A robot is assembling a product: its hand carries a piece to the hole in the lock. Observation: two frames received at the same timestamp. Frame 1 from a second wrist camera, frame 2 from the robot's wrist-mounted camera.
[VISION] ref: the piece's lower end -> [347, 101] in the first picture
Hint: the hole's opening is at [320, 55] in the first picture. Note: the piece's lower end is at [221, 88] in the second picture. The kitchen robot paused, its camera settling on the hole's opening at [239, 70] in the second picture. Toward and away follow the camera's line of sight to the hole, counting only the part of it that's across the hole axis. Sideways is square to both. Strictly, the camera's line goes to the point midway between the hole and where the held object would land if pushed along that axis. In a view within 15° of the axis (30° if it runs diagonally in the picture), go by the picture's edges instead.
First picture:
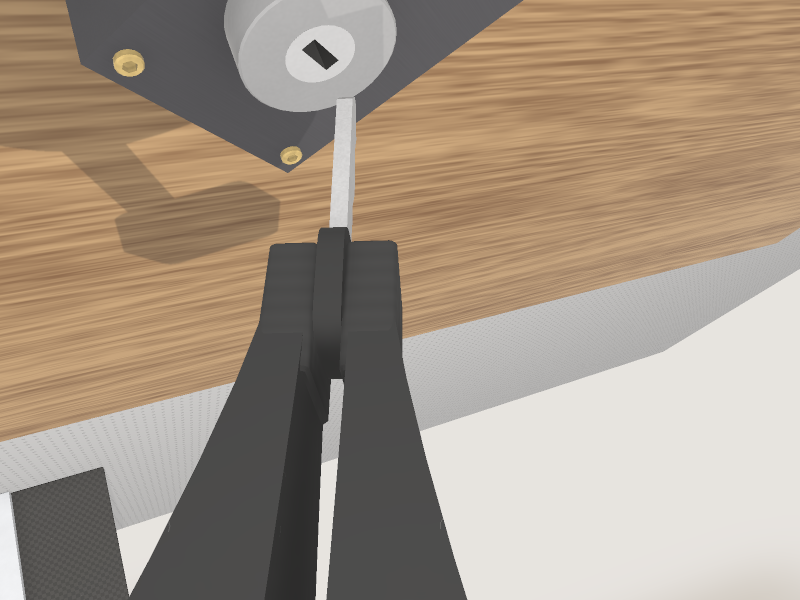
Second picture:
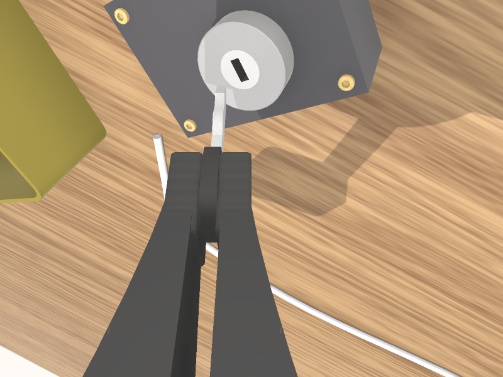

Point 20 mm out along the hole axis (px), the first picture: [356, 140]
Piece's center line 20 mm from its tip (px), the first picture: [343, 193]
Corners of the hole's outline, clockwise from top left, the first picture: [301, 49], [314, 38], [338, 60], [326, 70]
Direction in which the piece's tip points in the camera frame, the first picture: [0.00, -0.88, 0.47]
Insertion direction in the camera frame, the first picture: [-0.35, -0.87, 0.35]
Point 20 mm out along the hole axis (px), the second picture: [213, 102]
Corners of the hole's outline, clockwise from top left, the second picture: [230, 60], [238, 57], [249, 79], [241, 82]
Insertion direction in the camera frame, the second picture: [0.35, -0.66, 0.67]
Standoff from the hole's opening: 12 mm
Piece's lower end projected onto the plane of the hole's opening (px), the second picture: [236, 70]
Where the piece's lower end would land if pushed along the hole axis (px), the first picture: [326, 52]

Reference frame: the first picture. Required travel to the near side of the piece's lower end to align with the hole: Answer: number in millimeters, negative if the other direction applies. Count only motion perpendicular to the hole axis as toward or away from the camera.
0

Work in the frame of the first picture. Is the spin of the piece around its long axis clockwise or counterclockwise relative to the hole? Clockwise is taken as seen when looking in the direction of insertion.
Clockwise

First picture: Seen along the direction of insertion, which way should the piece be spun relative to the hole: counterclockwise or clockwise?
It should be spun counterclockwise.

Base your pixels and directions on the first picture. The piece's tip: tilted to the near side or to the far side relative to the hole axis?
Far side

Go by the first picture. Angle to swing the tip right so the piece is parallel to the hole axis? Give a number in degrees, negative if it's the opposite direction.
-18.9

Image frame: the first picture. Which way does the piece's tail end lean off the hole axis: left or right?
Left
